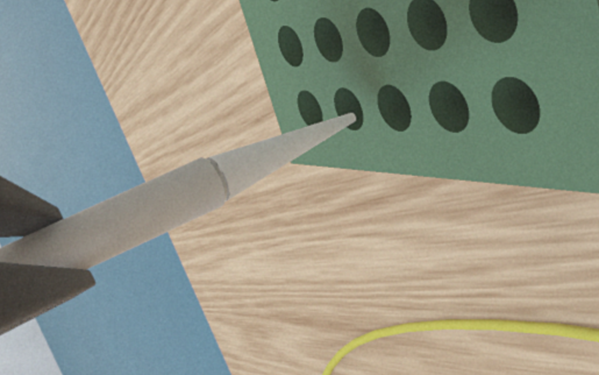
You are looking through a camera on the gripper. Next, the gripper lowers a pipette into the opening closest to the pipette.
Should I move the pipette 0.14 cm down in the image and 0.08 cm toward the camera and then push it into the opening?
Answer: Yes. It's already straight, so go ahead.
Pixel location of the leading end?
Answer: [352, 117]
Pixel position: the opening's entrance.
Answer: [393, 108]
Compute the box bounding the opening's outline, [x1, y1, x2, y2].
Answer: [377, 84, 411, 131]
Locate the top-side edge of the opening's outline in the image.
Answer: [383, 85]
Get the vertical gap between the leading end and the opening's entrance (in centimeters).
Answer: 0.64 cm
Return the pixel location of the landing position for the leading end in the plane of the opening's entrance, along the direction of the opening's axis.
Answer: [387, 101]
